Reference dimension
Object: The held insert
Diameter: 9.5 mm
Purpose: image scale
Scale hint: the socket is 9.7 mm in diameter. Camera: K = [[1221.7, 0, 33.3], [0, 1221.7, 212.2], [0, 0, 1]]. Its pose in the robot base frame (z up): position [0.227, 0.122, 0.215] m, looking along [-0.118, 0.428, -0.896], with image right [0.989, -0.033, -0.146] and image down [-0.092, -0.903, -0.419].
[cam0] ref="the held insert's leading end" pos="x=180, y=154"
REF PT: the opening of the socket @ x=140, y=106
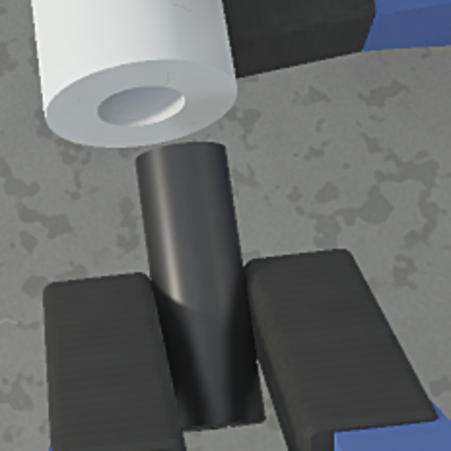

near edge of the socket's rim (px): x=137, y=87
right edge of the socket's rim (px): x=184, y=99
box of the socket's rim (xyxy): [97, 86, 184, 125]
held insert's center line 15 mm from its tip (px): x=200, y=297
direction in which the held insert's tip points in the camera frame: [-0.11, -0.97, 0.22]
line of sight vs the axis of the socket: 64°
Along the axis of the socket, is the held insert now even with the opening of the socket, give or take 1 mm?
no
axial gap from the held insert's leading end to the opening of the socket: 8.6 mm
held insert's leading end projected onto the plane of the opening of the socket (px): x=168, y=81
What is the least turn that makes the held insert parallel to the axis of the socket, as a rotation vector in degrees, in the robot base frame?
[-9, -1, 1]
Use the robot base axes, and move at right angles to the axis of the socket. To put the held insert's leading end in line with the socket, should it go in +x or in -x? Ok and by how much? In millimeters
-x, 3.3 mm
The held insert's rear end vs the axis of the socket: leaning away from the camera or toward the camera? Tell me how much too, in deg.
away, 9°
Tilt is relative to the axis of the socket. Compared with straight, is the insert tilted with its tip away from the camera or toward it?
It's tilted with its tip toward the camera.
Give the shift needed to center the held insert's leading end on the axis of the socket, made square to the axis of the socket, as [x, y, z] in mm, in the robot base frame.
[-3.3, 0.2, -5.1]
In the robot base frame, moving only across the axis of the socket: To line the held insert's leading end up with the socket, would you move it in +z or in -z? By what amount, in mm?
-z, 5.1 mm
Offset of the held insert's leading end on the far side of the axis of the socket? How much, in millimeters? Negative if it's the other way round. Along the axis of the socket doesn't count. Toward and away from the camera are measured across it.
-5.1
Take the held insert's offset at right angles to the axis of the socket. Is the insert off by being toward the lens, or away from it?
Toward the lens, 5.1 mm.
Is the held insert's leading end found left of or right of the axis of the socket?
right
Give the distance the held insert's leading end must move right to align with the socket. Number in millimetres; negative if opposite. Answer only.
-3.4
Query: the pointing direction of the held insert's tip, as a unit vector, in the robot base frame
[-0.04, 0.97, 0.23]
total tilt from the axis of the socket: 9°
